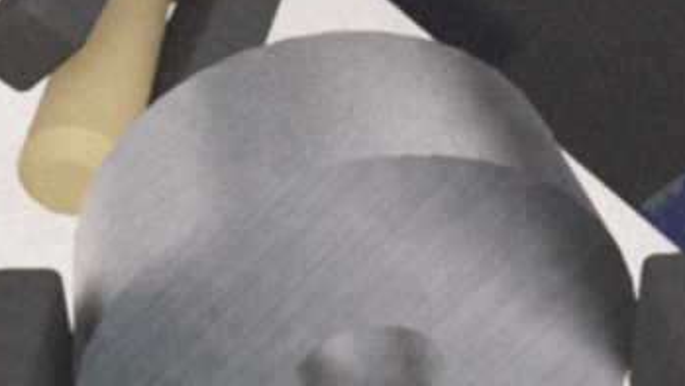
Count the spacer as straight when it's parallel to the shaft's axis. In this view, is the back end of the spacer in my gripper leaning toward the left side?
No
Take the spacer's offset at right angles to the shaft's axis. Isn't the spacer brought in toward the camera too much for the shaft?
Yes
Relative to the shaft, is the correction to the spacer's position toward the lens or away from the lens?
Away from the lens
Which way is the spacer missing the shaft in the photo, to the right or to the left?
It's missing it to the right.
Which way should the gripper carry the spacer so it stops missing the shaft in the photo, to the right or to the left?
It should carry it to the left.
